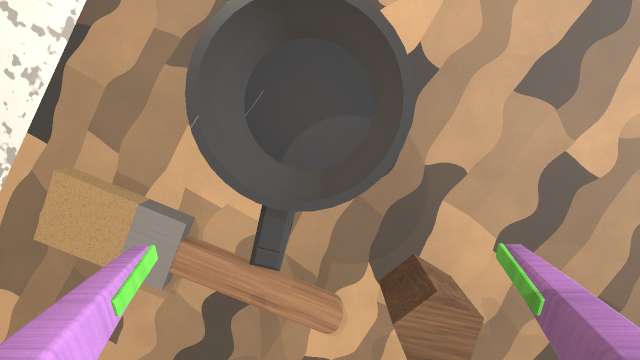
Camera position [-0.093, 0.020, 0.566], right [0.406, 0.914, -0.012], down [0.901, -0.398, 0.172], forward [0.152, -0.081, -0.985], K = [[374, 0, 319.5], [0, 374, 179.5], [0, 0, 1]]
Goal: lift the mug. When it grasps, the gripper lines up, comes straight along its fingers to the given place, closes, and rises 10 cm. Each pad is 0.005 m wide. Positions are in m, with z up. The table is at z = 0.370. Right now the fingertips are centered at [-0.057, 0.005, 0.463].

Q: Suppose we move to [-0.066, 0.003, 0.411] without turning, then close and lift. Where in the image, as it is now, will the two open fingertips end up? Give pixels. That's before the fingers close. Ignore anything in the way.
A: [196, 190] and [429, 189]

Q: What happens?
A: It's held firmly, and lifts cleanly.
